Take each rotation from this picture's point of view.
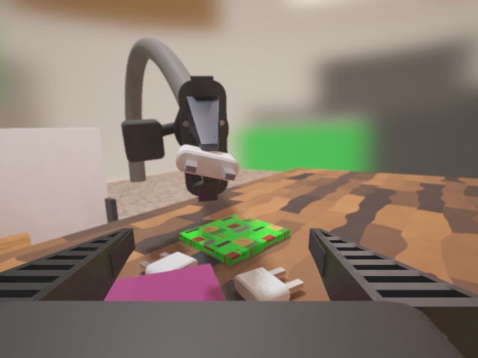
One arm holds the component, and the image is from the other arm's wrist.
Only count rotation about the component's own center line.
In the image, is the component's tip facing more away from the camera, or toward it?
Toward

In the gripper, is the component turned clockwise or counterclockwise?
Clockwise

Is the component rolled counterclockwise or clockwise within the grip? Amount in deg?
Clockwise, 15 degrees
